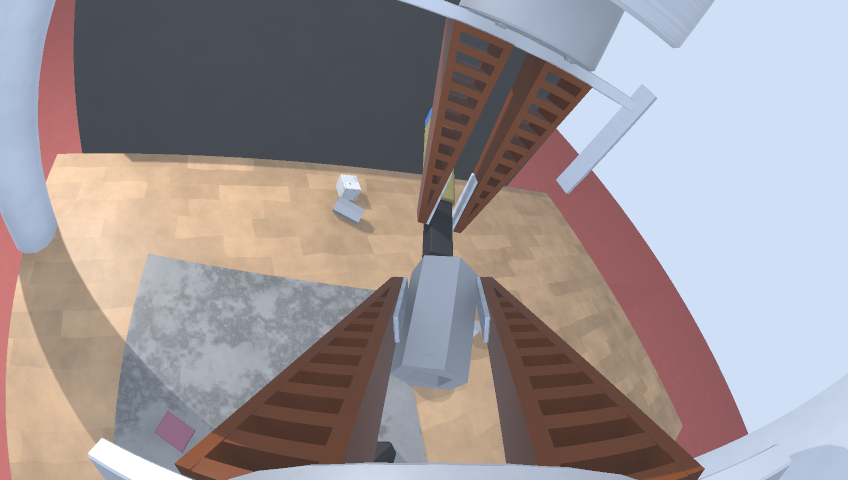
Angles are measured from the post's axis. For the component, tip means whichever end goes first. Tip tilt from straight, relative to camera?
4° away from the camera.
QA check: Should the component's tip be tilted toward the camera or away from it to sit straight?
The tip should be tilted 4° toward the camera.
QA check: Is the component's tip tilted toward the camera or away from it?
The tip is tilted 4° away from the camera.
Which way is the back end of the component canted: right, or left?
It's canted left.
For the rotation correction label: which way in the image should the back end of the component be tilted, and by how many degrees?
Right, 7°
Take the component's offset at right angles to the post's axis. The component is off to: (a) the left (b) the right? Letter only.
b
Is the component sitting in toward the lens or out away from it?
in
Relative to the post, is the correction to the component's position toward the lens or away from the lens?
Away from the lens
